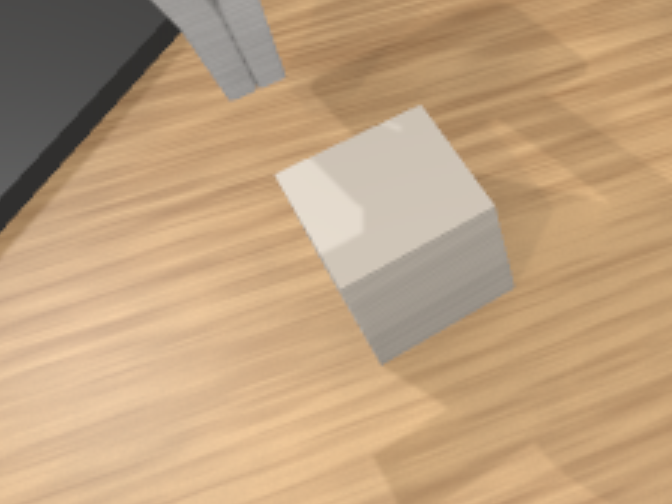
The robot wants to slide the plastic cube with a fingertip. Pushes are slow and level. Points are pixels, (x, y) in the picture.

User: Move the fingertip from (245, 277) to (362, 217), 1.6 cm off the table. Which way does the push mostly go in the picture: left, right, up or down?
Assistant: right

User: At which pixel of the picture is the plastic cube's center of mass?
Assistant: (401, 234)

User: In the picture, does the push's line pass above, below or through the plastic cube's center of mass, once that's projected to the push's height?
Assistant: Above it

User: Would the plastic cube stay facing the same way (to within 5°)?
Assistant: No
